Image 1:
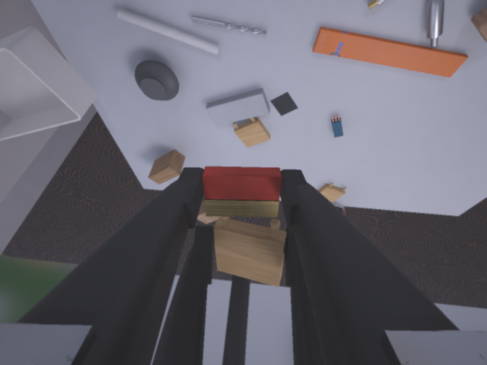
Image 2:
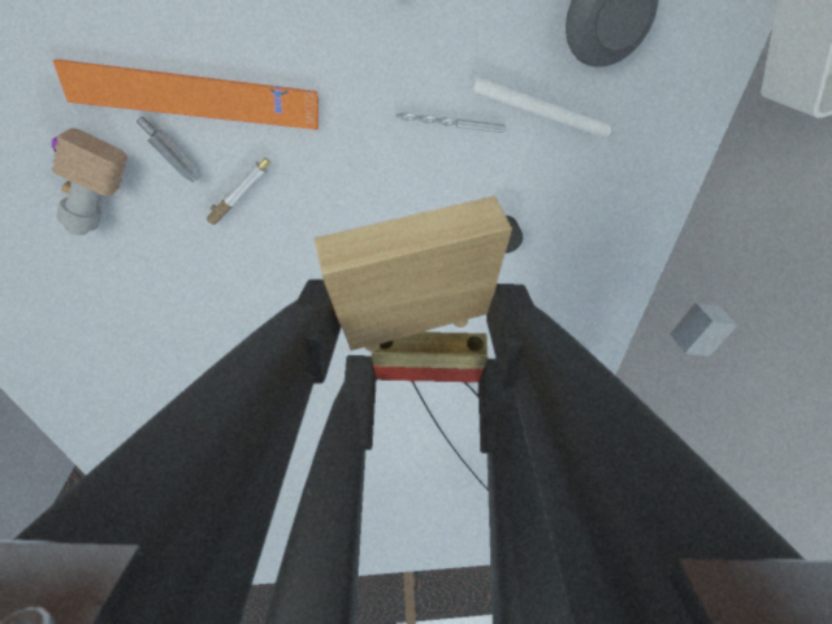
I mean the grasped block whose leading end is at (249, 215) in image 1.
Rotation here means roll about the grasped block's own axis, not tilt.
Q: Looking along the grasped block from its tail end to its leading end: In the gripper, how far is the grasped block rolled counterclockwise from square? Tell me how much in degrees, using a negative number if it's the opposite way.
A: 17

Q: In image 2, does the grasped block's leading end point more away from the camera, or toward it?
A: Away

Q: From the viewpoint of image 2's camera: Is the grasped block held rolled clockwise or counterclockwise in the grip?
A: Counterclockwise

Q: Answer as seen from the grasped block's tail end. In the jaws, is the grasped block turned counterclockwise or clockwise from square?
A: Counterclockwise

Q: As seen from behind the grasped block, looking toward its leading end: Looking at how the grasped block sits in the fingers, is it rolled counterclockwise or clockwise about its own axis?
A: Counterclockwise
